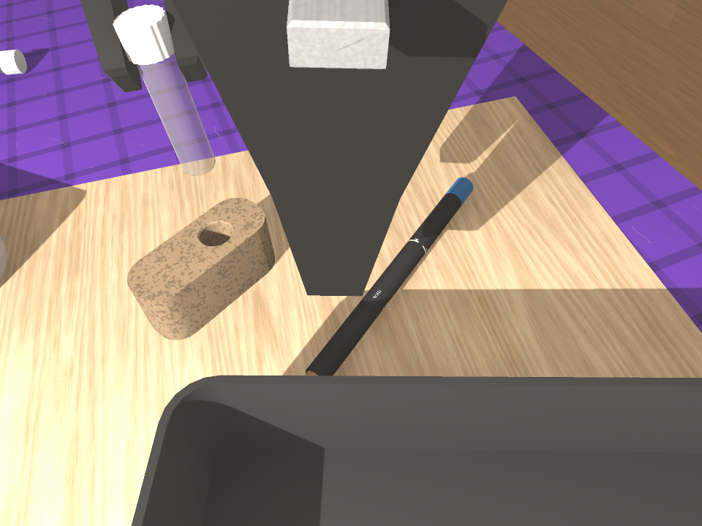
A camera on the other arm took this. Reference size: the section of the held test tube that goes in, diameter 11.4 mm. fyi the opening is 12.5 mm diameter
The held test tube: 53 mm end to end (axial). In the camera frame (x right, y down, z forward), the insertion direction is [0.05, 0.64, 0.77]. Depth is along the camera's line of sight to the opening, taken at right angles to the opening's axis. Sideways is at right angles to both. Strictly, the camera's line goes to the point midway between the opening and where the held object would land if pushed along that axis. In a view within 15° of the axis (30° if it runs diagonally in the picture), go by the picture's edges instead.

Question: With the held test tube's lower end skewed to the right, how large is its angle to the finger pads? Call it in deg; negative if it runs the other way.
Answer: 3

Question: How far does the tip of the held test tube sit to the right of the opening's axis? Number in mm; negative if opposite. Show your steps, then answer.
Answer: Lower end at [200, 166], opening at [215, 233]
Gap along the axis ≈ 35.2 mm
Pushed straight in, it lands at [223, 235]
Its miss has a component of 6.5 px to the right
Scale that way ≈ 2.6 px/mm
Offset = 6.5 / 2.6 = 2.5 mm
Answer: 2.5

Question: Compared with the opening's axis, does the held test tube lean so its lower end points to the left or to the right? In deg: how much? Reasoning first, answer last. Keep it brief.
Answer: Lower end at [200, 166]
50 mm back along its center line: [143, 28]
If it were straight, that would be at [153, 26]
The difference has a component of 10.1 px to the left
At about 3.74 px/mm, that's 10.1 / 3.74 = 2.7 mm
Its top leans asin(2.7 / 50) = 3° that way, so its lower end points to the right
Answer: 3° right

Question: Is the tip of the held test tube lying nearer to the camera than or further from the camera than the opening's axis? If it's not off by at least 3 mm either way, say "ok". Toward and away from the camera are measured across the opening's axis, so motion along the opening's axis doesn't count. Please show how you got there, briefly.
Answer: Lower end at [200, 166], opening at [215, 233]
Gap along the axis ≈ 35.2 mm
Pushed straight in, it lands at [223, 235]
Its miss has a component of 4.1 px nearer to the camera
Scale that way ≈ 1.81 px/mm
Offset = 4.1 / 1.81 = 2.3 mm
Answer: ok
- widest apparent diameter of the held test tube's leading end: 30 px
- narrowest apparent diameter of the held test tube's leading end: 18 px
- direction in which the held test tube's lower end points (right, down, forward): [0.11, 0.63, 0.77]
